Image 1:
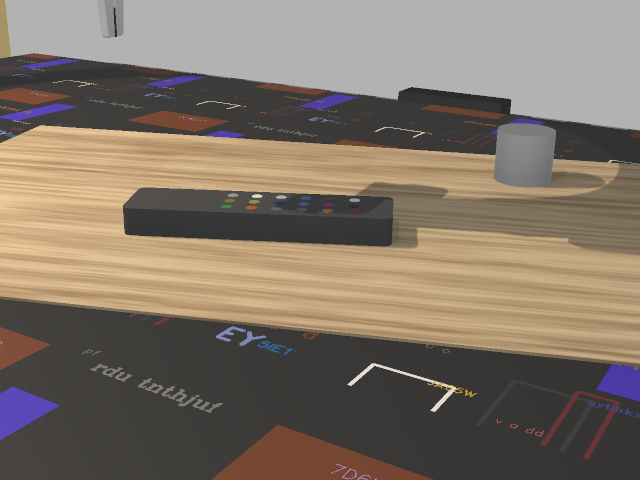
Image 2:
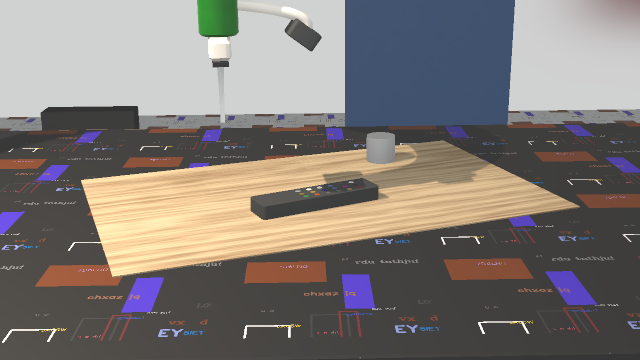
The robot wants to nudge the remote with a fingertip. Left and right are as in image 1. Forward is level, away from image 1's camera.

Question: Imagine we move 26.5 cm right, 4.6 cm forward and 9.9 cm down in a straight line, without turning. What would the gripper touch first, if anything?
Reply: Nothing
